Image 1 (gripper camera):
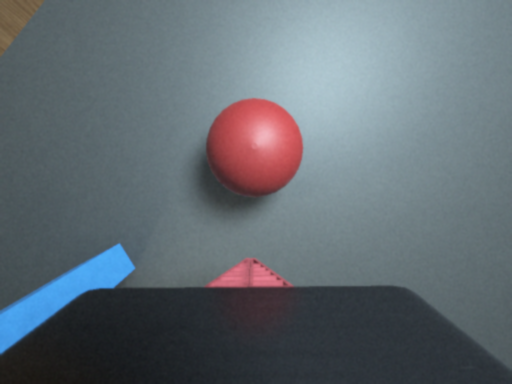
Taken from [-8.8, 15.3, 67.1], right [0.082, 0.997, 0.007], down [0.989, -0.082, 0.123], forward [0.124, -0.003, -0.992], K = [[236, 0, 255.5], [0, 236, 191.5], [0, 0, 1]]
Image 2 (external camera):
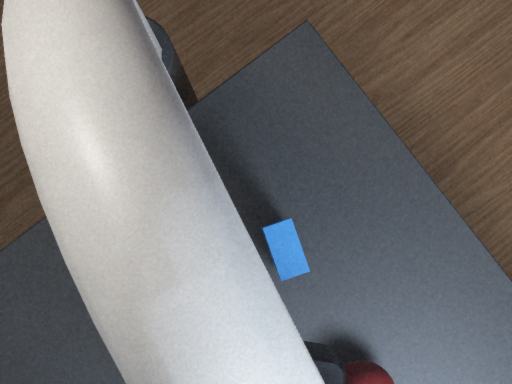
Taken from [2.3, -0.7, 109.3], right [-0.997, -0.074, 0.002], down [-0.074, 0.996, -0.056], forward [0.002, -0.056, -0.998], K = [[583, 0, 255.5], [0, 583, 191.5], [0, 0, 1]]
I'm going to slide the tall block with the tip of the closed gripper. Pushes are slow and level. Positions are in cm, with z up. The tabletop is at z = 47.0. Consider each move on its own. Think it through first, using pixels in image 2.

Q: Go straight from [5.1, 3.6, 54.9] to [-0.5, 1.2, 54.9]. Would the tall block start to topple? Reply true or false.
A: Center of mass: [283, 246]
Path: [220, 268] to [282, 246]
The push is 7.9 cm up, and the edge of the base is 1.3 cm past the center of mass.
Tipping takes table friction over about 0.2, and most tables have more.
Answer: true

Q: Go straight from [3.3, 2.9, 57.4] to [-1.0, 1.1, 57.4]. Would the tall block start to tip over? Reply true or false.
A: Center of mass: [283, 246]
Path: [240, 264] to [290, 247]
The push is 10.4 cm up, and the edge of the base is 1.3 cm past the center of mass.
Tipping takes table friction over about 0.1, and most tables have more.
Answer: true
